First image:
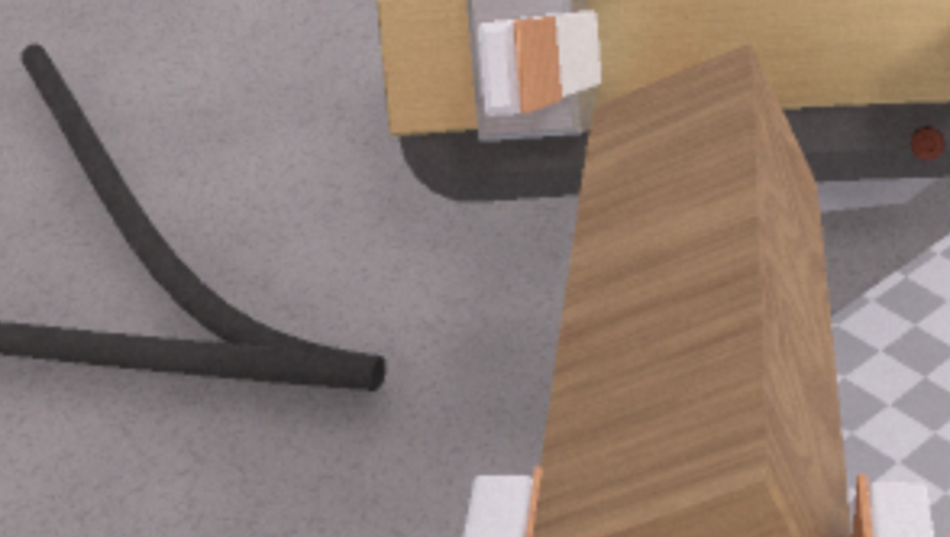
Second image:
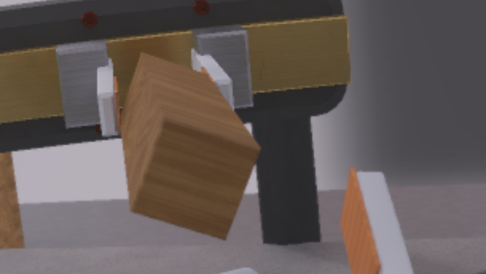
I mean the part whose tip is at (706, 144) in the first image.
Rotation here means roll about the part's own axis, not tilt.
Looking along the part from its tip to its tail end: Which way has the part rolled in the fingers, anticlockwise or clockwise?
Clockwise

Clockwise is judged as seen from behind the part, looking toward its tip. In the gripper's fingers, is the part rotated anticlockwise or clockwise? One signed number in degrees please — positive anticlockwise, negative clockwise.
+25
